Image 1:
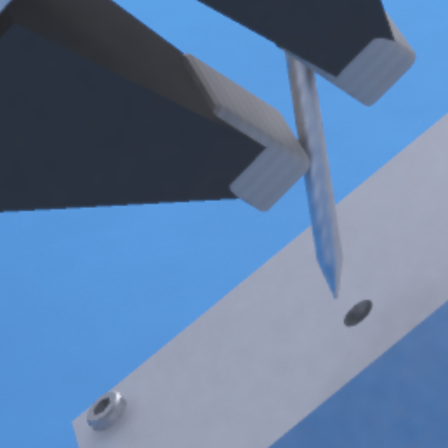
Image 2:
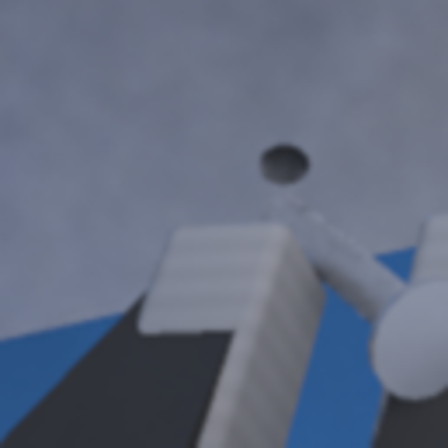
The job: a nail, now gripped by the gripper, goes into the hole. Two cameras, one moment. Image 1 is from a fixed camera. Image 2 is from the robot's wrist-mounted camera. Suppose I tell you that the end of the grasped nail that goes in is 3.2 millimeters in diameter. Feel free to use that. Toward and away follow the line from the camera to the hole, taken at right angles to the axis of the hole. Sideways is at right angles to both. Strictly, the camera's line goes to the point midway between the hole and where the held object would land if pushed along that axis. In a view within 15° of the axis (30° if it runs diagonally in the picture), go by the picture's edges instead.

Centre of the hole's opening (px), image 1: [358, 313]
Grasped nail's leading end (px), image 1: [336, 298]
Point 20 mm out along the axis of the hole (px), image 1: [258, 200]
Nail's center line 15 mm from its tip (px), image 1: [317, 175]
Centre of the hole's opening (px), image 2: [284, 164]
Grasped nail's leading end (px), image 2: [267, 201]
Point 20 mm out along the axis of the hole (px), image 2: [224, 335]
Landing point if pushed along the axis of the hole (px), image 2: [277, 173]
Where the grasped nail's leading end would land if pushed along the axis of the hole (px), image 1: [354, 319]
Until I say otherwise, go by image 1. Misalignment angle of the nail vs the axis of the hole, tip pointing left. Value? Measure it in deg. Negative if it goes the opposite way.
32.4
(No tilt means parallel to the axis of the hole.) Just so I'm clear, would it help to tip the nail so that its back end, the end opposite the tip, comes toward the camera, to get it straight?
Yes
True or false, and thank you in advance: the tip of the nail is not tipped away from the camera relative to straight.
True
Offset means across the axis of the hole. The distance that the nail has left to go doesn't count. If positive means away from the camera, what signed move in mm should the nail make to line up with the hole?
+0.6 mm
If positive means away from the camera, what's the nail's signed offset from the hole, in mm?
-0.6 mm
